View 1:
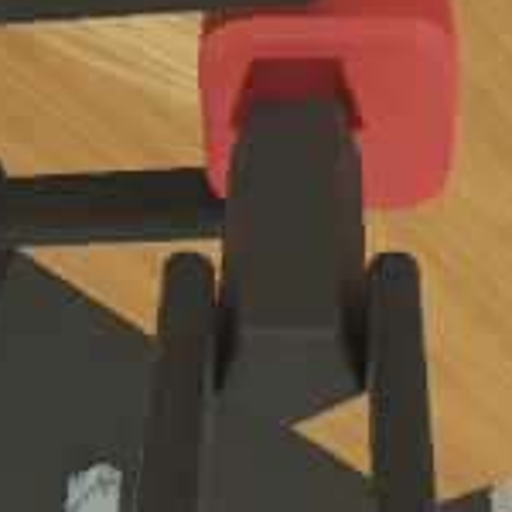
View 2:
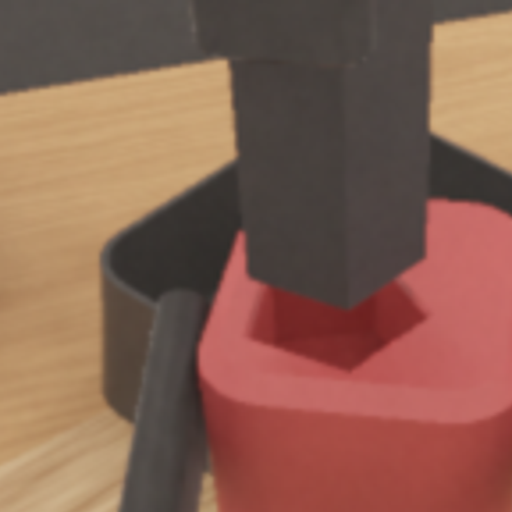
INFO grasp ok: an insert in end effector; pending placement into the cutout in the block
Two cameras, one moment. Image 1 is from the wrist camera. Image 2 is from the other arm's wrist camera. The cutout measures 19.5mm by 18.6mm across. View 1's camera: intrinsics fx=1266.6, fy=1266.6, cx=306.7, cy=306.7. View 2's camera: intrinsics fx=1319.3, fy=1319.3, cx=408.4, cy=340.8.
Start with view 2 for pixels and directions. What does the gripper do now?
It's lined up and straight, so guide it straight in.
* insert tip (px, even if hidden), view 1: [295, 138]
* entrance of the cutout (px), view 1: [295, 109]
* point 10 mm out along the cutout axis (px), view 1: [294, 153]
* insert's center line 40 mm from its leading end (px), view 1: [290, 350]
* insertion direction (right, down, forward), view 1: [0.01, -0.72, 0.69]
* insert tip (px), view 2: [333, 257]
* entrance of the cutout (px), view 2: [334, 305]
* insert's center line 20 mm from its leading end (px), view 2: [328, 92]
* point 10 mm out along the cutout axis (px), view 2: [332, 232]
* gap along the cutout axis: 7 mm
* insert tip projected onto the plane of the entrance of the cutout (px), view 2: [334, 305]
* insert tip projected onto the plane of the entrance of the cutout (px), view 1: [295, 109]
